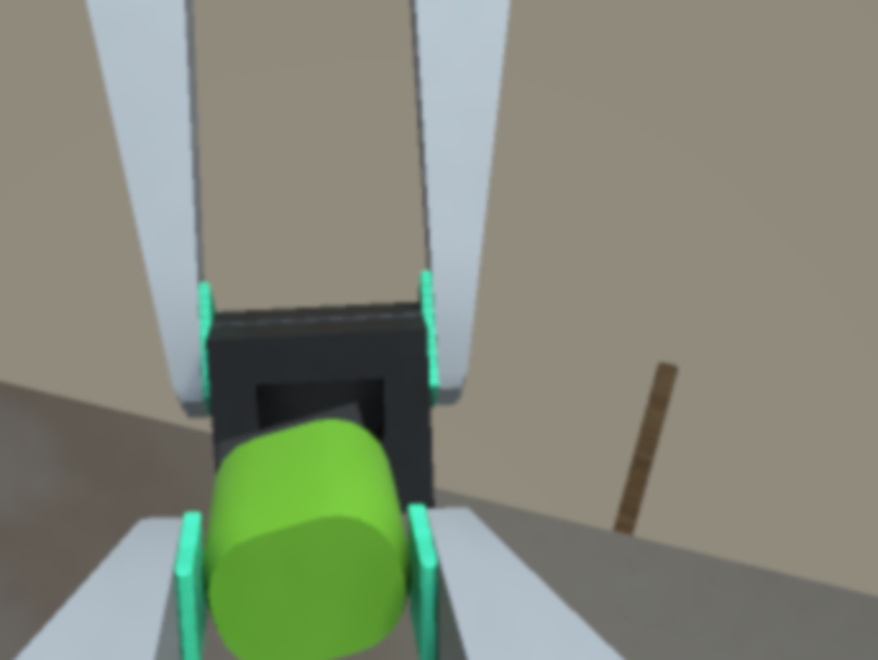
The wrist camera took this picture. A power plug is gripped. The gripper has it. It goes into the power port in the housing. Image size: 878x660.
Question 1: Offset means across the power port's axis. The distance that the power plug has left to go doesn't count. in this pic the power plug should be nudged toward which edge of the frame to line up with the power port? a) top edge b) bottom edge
b
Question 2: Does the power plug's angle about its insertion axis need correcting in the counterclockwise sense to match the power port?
No.
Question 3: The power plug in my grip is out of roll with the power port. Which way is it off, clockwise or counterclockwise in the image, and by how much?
Counterclockwise, by 13°.
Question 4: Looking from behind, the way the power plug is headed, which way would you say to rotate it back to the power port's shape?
Clockwise.
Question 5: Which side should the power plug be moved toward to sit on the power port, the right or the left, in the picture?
right
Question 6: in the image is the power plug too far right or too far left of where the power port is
too far left
